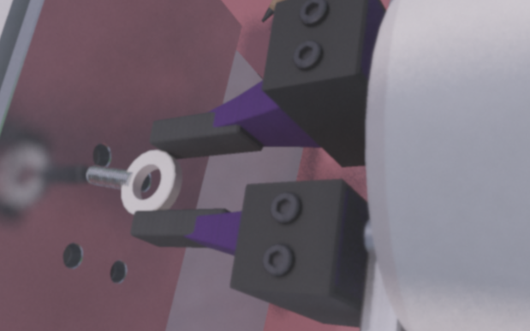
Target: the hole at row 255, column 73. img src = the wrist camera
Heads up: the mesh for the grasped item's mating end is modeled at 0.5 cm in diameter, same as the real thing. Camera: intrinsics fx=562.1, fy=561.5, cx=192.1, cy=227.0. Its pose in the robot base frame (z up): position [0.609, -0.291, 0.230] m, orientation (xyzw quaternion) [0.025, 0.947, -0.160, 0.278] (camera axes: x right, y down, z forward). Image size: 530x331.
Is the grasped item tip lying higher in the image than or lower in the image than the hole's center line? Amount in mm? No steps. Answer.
Higher, 20.8 mm

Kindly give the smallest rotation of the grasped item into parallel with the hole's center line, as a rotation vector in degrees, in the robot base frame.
[-1, -4, 6]

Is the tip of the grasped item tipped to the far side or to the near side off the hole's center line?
Far side

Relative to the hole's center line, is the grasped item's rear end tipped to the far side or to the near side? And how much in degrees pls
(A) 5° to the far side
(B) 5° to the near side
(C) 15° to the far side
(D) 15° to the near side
B

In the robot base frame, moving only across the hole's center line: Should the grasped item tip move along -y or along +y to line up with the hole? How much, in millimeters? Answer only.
+y, 20.2 mm

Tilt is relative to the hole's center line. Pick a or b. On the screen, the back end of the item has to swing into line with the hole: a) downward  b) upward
b

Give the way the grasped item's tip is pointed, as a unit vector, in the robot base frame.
[0.94, -0.33, -0.07]

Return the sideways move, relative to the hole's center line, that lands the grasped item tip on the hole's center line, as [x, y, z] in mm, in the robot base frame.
[4.9, 20.2, -2.5]

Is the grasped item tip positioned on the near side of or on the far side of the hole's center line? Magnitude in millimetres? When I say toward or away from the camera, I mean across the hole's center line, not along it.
Far side, 2.3 mm

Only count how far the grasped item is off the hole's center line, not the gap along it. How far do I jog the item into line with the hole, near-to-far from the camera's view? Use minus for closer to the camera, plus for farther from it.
-2.3 mm

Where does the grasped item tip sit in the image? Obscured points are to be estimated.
[93, 174]

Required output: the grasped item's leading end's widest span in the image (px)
19 px

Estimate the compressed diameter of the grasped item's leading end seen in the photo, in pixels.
15 px

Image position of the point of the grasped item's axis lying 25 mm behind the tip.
[164, 186]

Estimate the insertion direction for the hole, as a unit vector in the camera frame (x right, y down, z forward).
[-0.81, -0.09, 0.58]

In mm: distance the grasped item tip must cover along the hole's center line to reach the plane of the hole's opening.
1.6 mm

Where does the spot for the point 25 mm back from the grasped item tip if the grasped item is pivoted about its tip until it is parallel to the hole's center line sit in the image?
[172, 178]

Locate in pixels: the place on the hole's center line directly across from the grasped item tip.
[77, 256]

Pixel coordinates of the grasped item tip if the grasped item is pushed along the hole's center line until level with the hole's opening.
[89, 174]
